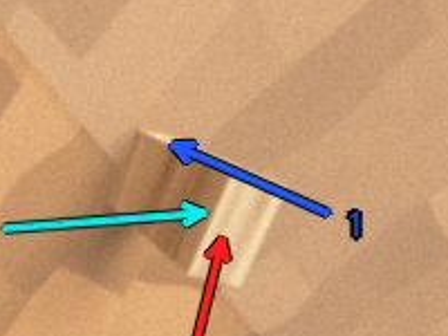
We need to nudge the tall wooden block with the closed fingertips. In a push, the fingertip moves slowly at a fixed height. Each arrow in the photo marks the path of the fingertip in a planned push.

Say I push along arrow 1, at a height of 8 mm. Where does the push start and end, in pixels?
From (327, 212) to (174, 145)

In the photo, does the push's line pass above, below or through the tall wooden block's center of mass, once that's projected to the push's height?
Above it

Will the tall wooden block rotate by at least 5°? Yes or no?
Yes
